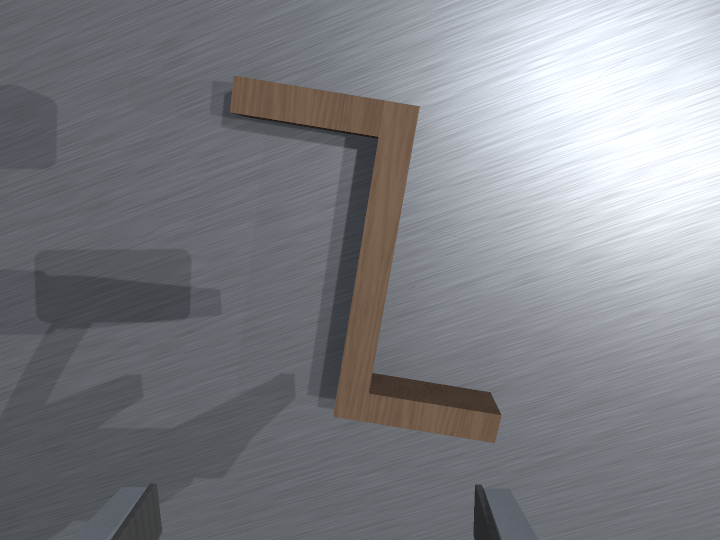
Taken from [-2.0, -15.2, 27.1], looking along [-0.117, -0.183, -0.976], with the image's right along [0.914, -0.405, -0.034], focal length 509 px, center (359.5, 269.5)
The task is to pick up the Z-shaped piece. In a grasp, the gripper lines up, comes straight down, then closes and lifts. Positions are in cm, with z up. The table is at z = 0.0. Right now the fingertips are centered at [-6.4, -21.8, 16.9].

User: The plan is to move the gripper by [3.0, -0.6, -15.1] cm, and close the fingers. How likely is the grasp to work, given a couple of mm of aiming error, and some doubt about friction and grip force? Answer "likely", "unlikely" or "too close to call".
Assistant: likely
